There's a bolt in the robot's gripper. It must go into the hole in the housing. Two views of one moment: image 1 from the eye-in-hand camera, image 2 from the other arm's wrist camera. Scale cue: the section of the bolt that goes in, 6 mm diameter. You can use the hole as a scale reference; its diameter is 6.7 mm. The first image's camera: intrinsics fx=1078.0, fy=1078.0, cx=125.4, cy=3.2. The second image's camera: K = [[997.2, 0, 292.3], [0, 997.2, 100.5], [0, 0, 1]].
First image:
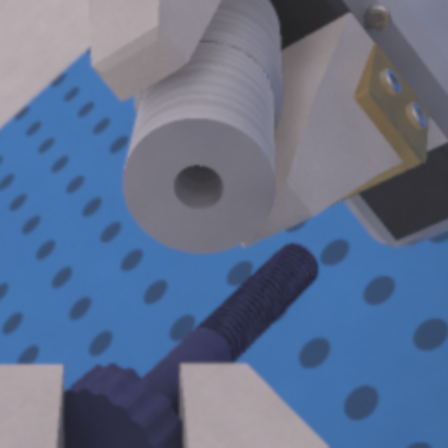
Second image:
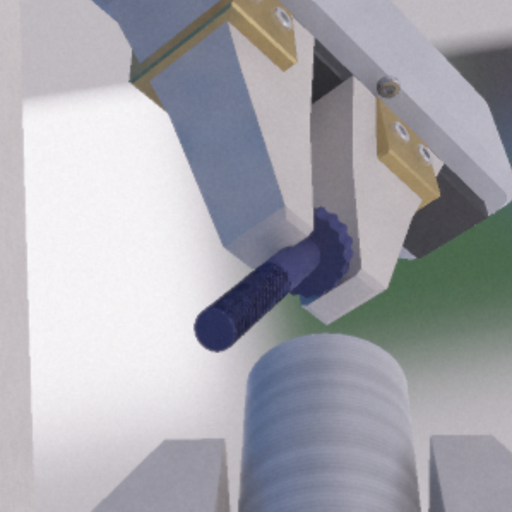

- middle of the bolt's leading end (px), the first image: [299, 262]
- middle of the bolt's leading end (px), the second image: [213, 331]
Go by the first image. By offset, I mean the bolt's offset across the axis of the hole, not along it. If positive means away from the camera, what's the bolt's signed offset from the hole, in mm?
+7.7 mm
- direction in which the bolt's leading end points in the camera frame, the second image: [-0.32, 0.12, -0.94]
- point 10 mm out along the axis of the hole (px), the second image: [324, 334]
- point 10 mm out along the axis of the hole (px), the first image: [194, 227]
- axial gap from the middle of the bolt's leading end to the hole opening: 5.0 mm
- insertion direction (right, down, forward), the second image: [-0.01, 0.52, -0.85]
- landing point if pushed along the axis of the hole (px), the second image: [210, 360]
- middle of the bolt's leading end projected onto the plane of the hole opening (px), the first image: [298, 241]
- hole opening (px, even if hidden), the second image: [326, 392]
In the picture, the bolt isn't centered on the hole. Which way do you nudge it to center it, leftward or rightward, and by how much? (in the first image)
Leftward, 13.3 mm
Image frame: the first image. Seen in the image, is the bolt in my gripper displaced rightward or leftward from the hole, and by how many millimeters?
Rightward, 13.3 mm
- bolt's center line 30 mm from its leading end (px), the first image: [168, 391]
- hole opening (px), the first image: [198, 187]
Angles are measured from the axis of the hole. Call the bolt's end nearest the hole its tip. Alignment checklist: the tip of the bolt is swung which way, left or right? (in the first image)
right
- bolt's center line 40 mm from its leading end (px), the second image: [310, 248]
